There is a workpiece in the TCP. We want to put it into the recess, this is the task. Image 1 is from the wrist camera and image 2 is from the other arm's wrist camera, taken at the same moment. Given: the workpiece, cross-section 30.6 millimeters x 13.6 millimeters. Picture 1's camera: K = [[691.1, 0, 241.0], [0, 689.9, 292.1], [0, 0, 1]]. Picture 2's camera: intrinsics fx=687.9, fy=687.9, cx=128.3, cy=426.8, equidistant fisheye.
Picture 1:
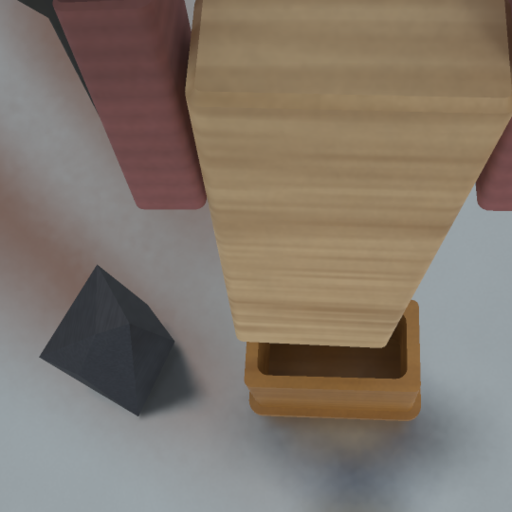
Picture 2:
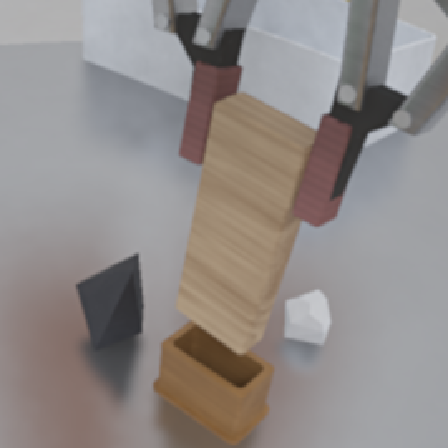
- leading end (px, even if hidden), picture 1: (311, 314)
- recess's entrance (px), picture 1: (331, 343)
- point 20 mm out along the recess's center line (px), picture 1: (328, 314)
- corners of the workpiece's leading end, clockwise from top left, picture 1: (244, 285), (381, 290), (382, 344), (240, 338)
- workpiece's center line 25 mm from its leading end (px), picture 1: (318, 269)
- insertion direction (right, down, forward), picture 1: [0.15, 0.35, 0.93]
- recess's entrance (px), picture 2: (217, 355)
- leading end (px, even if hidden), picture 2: (218, 323)
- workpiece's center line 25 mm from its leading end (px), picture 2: (232, 271)
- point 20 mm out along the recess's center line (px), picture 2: (224, 314)
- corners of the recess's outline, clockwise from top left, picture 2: (170, 343), (196, 323), (266, 367), (240, 390)
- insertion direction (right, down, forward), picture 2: [-0.02, 0.62, 0.78]
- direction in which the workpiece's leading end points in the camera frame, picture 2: [-0.09, 0.56, 0.82]
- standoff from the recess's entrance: 11.5 mm
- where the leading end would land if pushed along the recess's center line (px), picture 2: (214, 346)
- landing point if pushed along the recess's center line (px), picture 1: (314, 330)

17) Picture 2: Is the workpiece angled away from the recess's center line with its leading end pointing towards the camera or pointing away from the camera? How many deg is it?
3 deg away

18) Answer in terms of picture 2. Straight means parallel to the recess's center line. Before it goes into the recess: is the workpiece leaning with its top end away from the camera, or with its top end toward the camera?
toward

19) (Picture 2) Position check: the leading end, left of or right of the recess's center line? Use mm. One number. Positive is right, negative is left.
-1.7

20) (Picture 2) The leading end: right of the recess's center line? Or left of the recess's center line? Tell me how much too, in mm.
1.7 mm left

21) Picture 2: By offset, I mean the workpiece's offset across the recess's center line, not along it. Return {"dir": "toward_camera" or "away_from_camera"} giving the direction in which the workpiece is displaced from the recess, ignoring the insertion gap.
{"dir": "away_from_camera"}

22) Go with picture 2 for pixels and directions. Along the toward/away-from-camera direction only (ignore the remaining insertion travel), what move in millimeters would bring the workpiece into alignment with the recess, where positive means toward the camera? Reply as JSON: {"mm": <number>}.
{"mm": 4.3}

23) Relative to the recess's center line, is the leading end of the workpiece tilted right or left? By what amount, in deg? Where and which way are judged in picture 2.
5 deg left

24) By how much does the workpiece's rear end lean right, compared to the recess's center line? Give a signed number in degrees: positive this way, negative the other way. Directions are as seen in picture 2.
+5

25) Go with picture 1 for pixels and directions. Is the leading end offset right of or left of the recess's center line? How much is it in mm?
3.3 mm left

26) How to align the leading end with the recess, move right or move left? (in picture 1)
right
